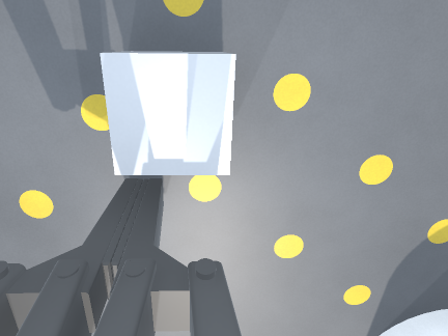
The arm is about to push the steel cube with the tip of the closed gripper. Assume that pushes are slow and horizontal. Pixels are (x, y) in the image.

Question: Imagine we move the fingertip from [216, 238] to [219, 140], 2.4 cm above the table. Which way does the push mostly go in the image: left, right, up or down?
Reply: up

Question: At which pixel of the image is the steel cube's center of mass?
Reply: [175, 106]

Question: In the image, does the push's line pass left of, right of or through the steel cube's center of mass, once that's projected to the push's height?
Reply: Right of it

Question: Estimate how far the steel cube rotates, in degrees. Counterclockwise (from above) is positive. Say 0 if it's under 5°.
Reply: 15
